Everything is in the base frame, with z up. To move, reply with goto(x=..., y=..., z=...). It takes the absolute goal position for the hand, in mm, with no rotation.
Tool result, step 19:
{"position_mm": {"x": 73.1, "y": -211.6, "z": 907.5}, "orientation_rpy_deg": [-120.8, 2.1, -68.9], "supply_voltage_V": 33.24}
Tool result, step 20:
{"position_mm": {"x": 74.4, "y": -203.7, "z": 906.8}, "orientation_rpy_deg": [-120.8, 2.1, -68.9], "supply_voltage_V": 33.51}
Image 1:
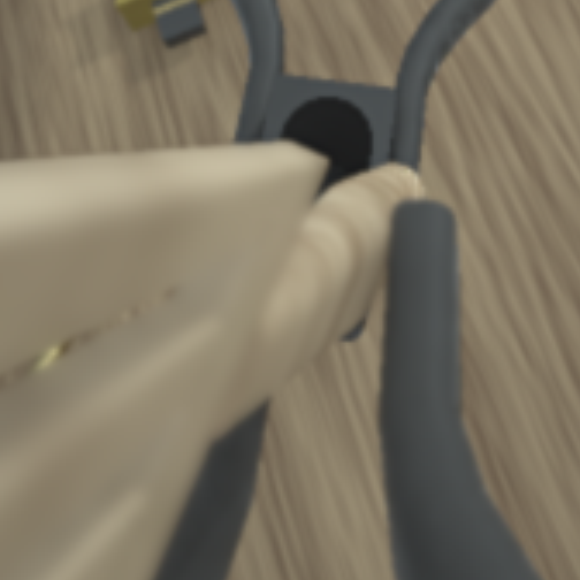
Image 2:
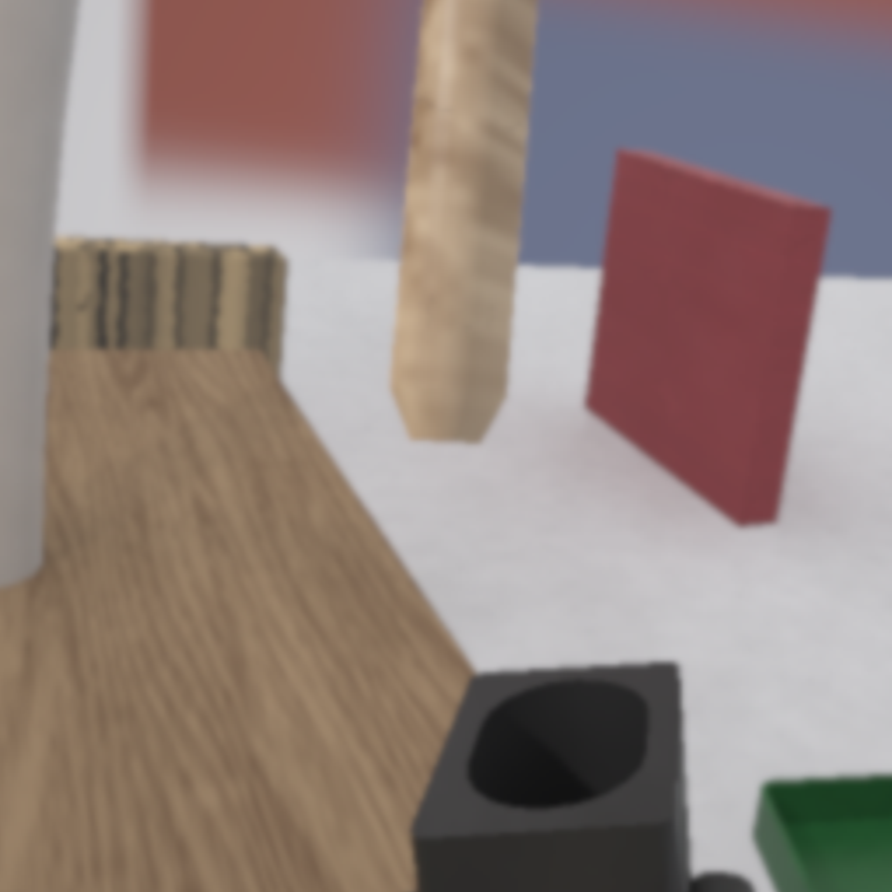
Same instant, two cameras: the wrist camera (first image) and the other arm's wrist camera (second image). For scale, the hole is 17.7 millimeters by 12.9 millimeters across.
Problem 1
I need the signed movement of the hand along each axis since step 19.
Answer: {"x": 1.3, "y": 7.9, "z": -0.7}
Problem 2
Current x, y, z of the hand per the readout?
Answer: {"x": 74.4, "y": -203.7, "z": 906.8}
